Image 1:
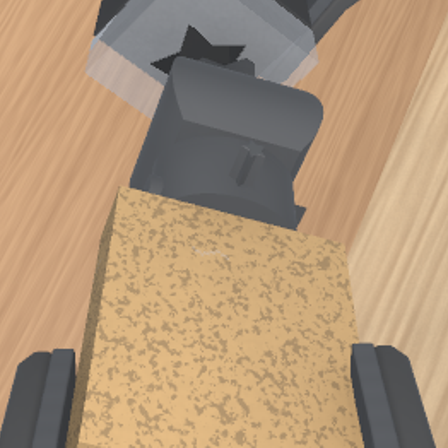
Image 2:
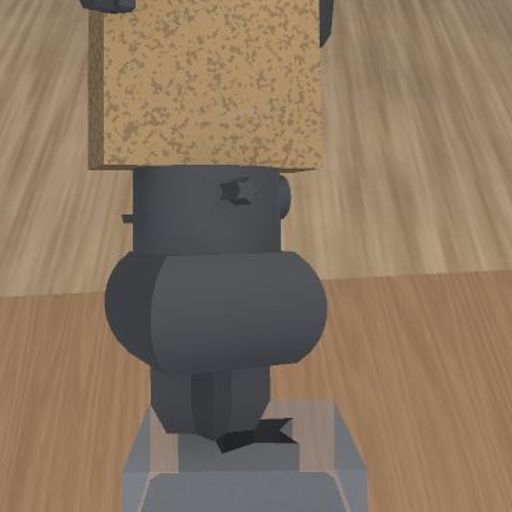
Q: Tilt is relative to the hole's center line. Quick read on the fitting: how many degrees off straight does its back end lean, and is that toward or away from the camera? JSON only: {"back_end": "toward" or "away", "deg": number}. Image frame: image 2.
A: {"back_end": "away", "deg": 2}
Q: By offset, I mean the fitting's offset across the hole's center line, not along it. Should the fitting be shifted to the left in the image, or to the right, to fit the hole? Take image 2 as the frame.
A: It should be shifted to the right.
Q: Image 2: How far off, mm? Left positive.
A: 4.1 mm
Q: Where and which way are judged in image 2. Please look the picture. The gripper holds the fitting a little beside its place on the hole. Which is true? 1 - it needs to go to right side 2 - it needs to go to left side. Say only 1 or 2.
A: 1
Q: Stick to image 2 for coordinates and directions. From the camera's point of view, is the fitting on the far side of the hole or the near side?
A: The near side
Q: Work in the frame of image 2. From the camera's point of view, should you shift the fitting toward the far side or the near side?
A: The far side
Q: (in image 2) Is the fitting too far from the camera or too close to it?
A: Too close to the camera, by 0.7 mm.
